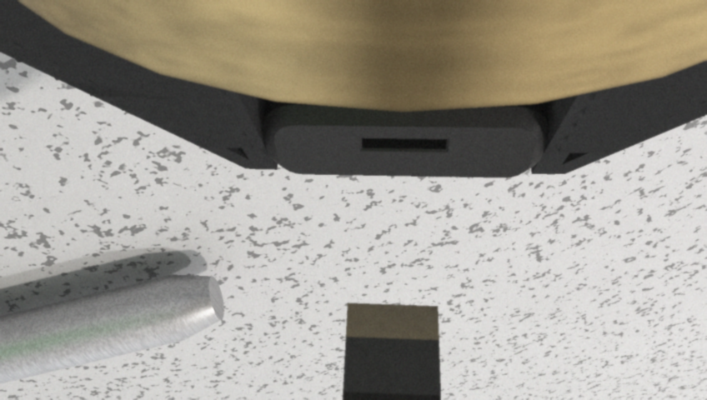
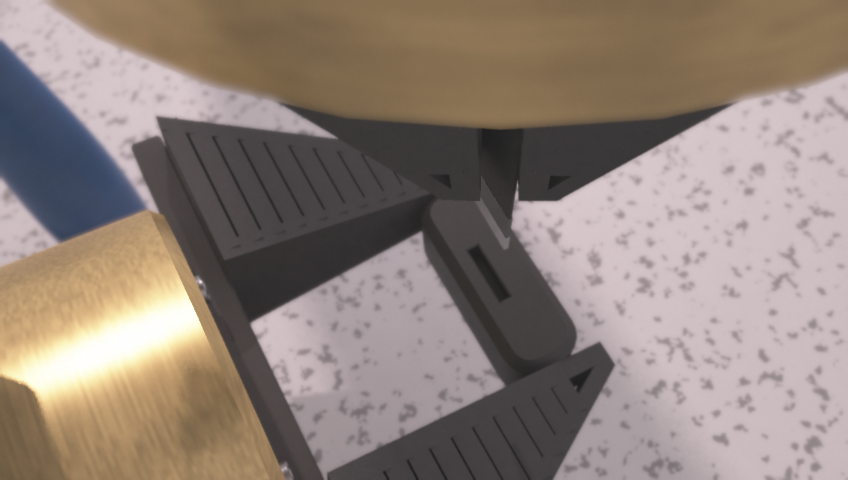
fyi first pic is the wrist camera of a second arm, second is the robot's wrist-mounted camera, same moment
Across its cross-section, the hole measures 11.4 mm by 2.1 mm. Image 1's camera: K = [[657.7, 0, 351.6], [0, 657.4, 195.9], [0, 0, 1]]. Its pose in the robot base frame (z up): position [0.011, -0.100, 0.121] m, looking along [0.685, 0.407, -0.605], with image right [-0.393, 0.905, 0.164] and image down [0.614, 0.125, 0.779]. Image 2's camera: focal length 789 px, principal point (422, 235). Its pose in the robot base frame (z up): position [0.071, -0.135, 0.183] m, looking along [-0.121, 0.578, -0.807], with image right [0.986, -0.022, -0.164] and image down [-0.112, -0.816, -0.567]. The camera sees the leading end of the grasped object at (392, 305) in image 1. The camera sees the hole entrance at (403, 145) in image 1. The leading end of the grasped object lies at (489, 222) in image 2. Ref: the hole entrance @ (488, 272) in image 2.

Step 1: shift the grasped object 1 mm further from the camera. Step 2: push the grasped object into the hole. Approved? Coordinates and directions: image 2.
No. Twist the grasped object 2.3° anticlockwise, as seen from its tail end. Then make that move, and slide it straight in.
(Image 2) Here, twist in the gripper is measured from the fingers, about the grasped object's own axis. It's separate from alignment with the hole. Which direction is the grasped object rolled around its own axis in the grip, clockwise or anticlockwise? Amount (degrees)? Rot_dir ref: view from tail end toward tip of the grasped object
anticlockwise, 29.7°
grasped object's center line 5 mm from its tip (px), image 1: (392, 348)
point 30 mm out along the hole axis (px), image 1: (400, 355)
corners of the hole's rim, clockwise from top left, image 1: (361, 139), (447, 140), (446, 150), (362, 149)
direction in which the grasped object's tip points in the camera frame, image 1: [0.04, -0.82, 0.58]
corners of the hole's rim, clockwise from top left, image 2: (467, 250), (477, 244), (510, 296), (500, 301)
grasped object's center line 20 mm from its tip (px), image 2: (496, 152)
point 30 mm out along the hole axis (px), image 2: (495, 197)
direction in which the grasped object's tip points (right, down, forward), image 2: [0.03, 0.43, 0.90]
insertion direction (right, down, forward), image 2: [0.04, 0.41, 0.91]
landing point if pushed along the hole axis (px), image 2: (485, 280)
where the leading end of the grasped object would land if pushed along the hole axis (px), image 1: (397, 138)
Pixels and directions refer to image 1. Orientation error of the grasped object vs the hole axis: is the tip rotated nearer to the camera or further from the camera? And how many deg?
nearer, 1.1°
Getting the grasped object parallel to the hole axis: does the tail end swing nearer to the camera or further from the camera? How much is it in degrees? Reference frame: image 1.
nearer, 1.1°
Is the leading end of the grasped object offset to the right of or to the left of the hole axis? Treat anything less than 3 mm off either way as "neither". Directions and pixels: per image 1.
neither
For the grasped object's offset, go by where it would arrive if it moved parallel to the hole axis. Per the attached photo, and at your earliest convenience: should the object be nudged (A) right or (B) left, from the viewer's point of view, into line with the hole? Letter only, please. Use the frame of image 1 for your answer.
A
